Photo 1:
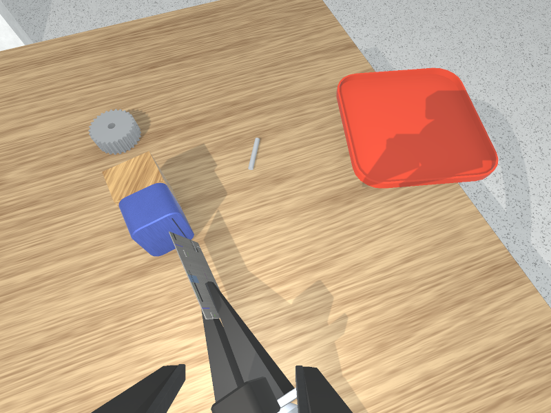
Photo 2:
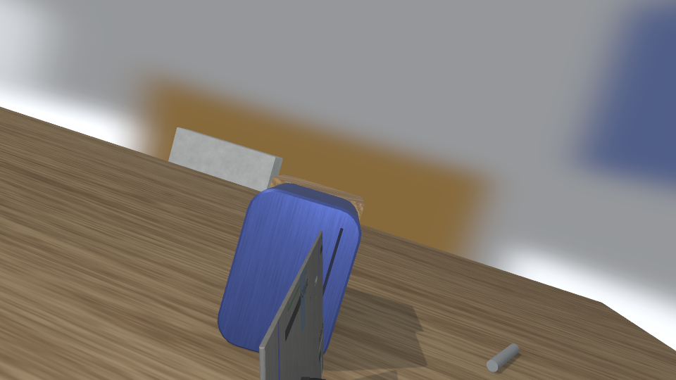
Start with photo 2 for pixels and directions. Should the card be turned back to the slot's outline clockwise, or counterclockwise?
clockwise
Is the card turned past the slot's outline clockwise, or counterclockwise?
counterclockwise
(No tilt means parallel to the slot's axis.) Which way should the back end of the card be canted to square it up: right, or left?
It should be canted right.
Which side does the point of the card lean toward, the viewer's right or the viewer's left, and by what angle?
The viewer's right, 2°
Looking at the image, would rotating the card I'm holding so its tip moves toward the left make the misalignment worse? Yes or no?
No
